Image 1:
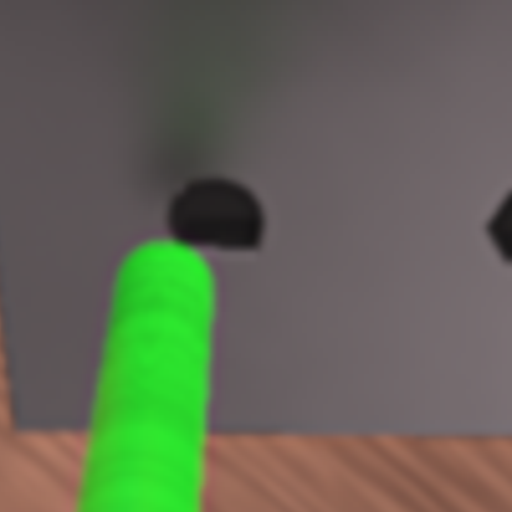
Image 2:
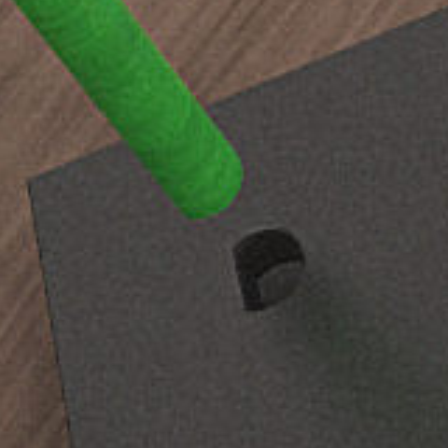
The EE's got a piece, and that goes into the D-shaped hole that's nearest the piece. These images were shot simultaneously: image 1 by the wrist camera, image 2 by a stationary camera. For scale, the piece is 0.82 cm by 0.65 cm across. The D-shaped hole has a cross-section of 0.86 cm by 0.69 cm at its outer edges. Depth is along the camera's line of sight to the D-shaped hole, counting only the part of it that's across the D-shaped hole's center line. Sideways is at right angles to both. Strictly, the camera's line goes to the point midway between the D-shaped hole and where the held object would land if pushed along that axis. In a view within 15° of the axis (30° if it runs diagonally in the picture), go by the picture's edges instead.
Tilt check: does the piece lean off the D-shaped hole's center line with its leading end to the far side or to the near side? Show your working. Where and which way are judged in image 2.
If it were straight, the piece would be seen about 38° from end-on
It's seen about 36° from end-on
Its back end leans 38 - 36 = 2° to the near side, so its leading end points to the far side
=> Far side
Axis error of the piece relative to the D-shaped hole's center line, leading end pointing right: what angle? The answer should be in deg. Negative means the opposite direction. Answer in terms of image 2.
-1
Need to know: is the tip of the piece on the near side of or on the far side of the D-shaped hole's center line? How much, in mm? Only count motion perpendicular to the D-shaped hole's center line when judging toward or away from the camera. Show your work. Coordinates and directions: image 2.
Image 2: leading end at (203, 181), D-shaped hole at (260, 267)
Image 1: leading end at (165, 286), D-shaped hole at (215, 225)
Let g be the gap along the axis, d the offset away from image 2's camera, and s the offset to the right in image 2
s ≈ 1.0 mm
In image 2 it looks 9.6 mm out along the axis: 0.59 g + 0.81 d = 9.6
In image 1 it looks -3.6 mm across the axis (right is positive): -0.86 d - 0.51 s = -3.6
Solving: g = 11.3 mm, d = 3.6 mm
=> 3.6 mm to the far side
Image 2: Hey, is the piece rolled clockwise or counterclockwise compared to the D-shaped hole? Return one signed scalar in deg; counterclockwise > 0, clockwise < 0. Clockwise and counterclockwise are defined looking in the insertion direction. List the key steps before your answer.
Across its leading end, its midline runs from (172, 193) to (234, 169)
Matched to the D-shaped hole, that would run from (172, 193) to (234, 169)
So it's rolled about 0°
=> 0
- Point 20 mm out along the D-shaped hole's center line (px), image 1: (201, 329)
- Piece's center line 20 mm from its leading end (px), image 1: (151, 399)
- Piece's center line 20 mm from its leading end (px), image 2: (123, 77)
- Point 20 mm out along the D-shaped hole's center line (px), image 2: (178, 167)
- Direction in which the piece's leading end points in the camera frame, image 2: [0.40, 0.60, 0.69]
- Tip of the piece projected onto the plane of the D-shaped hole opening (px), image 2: (248, 237)
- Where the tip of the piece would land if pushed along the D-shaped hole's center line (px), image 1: (175, 229)
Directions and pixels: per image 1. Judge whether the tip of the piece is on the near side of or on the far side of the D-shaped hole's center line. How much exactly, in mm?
1.1 mm to the far side
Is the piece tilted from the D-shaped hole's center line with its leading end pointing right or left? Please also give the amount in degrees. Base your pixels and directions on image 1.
1° left
